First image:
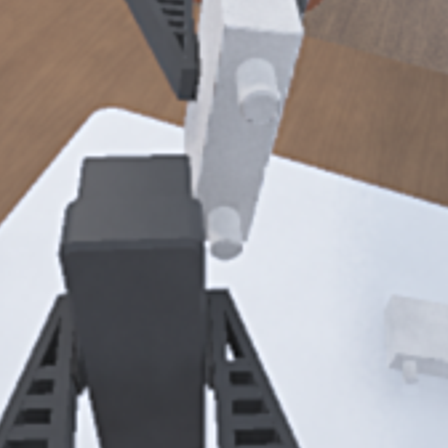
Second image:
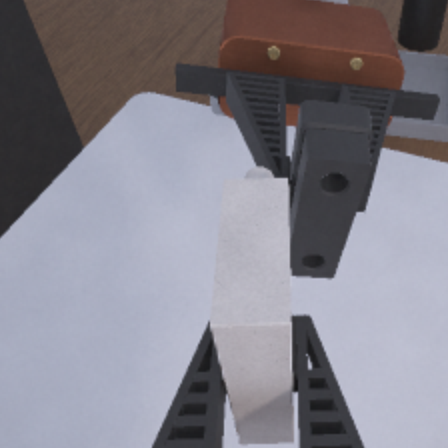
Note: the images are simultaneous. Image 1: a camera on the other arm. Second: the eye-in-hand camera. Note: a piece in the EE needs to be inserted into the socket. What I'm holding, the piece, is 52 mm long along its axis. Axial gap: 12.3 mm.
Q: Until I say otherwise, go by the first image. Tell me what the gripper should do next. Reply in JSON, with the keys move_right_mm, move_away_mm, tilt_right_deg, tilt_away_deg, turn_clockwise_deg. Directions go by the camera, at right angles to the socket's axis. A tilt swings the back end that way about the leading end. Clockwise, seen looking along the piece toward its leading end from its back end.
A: {"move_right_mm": -19.7, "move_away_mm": 10.8, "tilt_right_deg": 0, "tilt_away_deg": 5, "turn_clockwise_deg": 8}

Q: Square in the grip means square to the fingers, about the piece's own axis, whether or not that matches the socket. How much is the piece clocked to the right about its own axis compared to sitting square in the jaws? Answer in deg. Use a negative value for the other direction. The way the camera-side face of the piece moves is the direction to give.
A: 0
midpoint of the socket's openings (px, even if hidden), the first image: (146, 274)
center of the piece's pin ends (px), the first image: (241, 188)
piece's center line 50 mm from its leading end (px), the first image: (225, 50)
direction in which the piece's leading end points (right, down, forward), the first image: [0.05, 0.75, -0.65]
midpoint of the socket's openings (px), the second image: (322, 227)
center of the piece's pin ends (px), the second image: (264, 230)
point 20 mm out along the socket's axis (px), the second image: (325, 279)
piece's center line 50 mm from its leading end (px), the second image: (260, 389)
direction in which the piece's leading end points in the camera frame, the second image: [-0.04, -0.79, 0.61]
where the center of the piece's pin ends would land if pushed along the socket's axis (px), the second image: (264, 198)
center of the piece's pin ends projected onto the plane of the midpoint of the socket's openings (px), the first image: (247, 228)

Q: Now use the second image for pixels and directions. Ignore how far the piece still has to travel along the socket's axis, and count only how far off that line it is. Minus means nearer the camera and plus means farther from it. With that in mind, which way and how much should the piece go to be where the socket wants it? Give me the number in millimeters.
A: +13.9 mm

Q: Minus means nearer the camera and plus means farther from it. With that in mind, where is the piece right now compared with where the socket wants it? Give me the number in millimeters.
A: -13.9 mm
